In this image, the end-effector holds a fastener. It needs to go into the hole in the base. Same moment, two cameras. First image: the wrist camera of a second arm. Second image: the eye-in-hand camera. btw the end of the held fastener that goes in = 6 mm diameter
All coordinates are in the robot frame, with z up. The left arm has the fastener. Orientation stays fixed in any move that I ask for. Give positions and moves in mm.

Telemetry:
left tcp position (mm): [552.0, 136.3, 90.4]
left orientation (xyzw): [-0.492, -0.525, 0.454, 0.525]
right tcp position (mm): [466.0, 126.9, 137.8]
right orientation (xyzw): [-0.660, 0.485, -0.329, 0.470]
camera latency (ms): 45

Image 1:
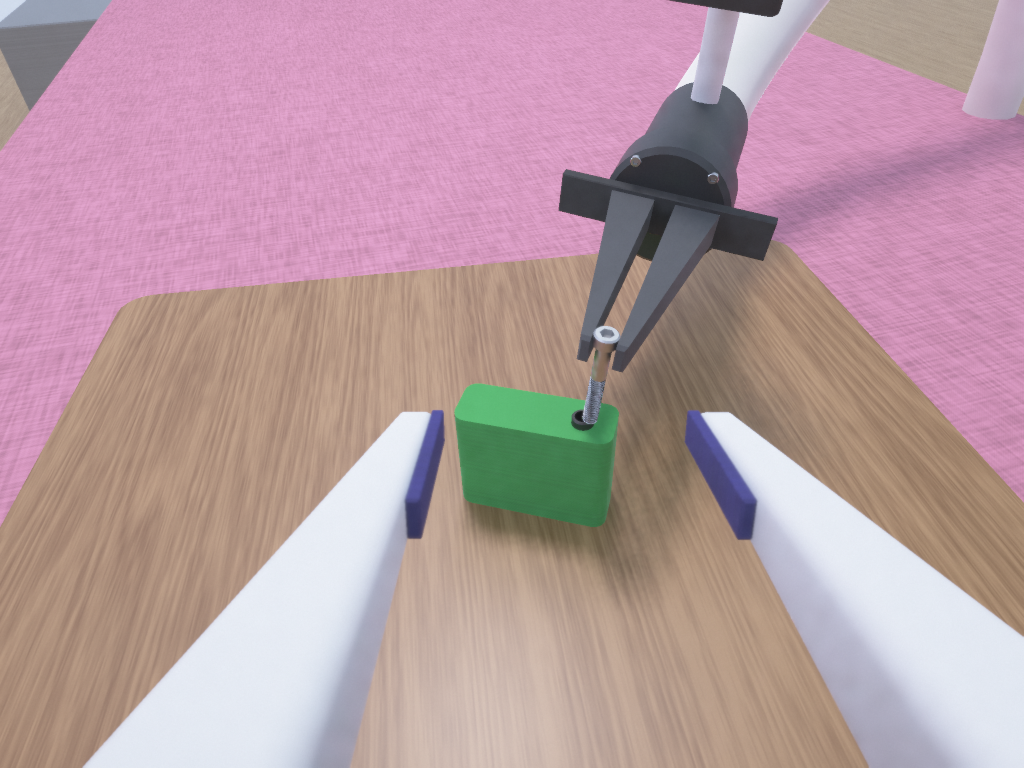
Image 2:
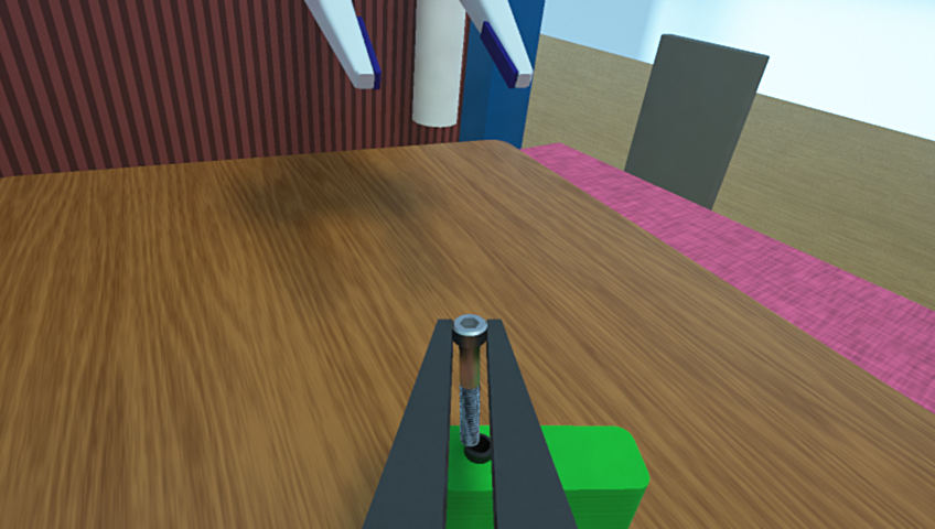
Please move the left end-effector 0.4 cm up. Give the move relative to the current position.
[0.0, 0.0, 4.0]
